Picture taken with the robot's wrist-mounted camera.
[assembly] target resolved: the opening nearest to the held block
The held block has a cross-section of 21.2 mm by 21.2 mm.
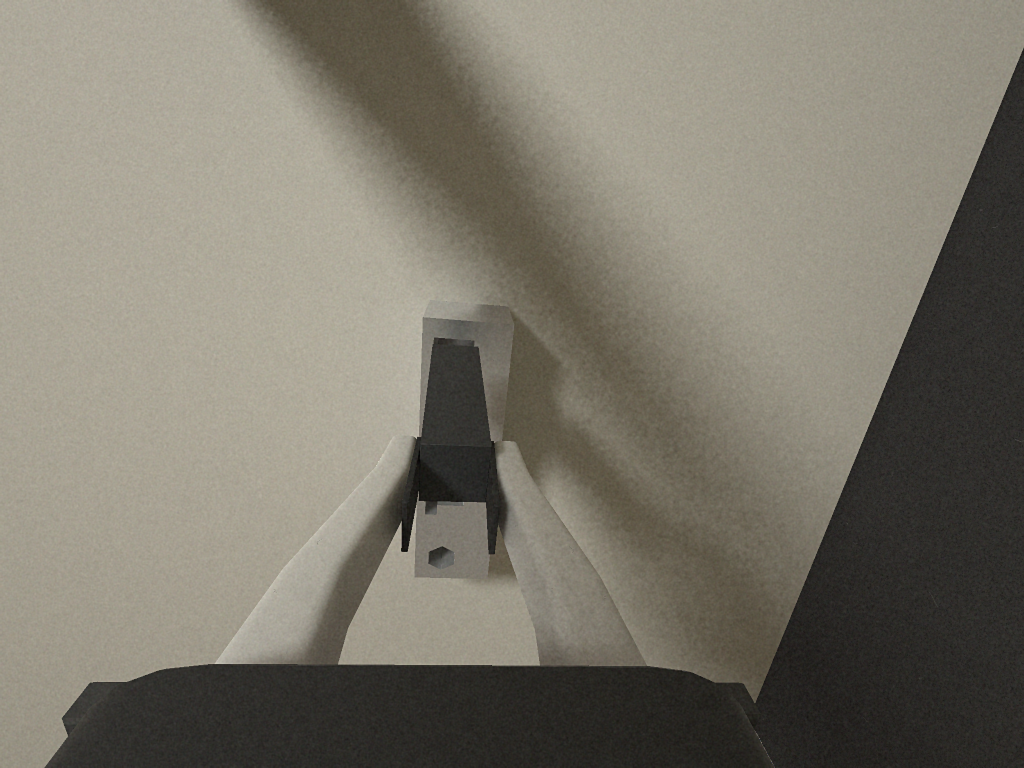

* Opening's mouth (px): (453, 358)
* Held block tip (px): (454, 366)
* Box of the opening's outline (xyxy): [432, 337, 474, 378]
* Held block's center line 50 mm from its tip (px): (454, 416)
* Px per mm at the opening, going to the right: 1.8
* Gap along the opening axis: 35.1 mm
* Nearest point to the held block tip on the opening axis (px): (450, 380)
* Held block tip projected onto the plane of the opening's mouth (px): (456, 345)
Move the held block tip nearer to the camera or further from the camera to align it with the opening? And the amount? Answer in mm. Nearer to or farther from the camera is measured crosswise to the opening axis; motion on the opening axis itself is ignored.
Further, 7.5 mm
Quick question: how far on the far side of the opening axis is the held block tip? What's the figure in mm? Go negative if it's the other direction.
-7.5
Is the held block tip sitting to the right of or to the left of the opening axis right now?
Right
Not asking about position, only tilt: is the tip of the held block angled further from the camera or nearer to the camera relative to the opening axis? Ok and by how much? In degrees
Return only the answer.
Nearer, 3°
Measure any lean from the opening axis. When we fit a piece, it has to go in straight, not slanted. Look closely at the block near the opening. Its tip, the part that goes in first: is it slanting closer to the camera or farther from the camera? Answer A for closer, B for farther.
A
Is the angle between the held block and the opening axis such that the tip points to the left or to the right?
Left
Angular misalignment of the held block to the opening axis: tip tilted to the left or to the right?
Left
